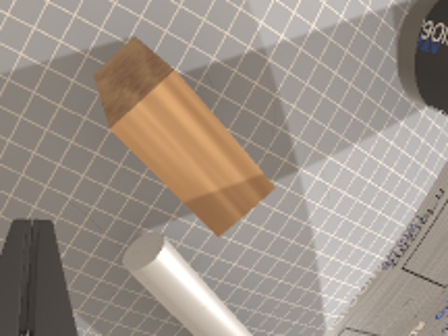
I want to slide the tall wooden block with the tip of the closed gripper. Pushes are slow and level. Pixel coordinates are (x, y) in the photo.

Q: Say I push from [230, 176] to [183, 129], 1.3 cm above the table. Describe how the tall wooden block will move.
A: It slides along with almost no turn.
